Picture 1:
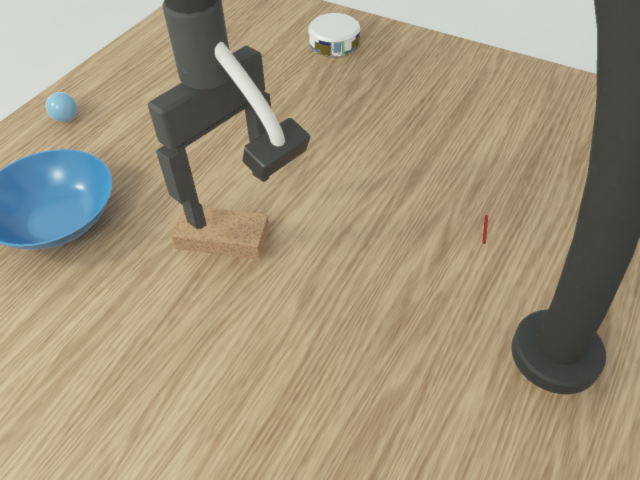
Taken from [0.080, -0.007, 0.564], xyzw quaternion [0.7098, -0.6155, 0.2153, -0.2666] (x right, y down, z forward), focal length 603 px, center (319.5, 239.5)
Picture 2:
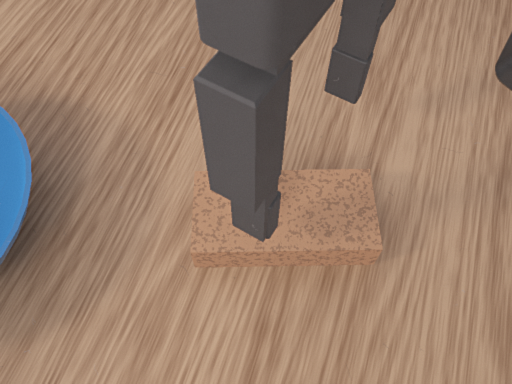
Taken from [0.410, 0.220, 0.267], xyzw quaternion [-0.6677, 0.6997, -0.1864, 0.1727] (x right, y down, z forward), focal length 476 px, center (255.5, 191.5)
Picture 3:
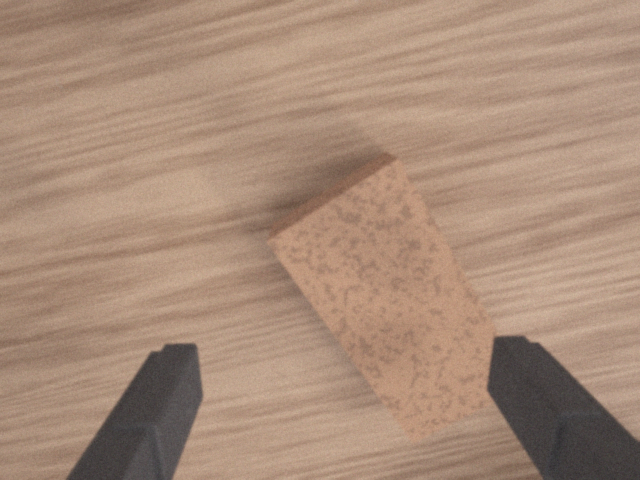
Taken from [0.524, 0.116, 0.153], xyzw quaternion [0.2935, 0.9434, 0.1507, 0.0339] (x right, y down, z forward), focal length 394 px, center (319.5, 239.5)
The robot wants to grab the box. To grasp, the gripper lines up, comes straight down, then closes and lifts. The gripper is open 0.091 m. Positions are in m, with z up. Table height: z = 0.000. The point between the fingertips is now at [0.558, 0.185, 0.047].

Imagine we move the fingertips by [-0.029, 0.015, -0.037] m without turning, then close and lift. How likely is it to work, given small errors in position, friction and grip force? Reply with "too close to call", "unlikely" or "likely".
too close to call

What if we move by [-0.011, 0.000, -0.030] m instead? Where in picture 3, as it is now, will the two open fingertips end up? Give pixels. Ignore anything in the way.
[243, 308] and [480, 303]

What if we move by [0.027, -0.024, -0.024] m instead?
[118, 321] and [366, 315]
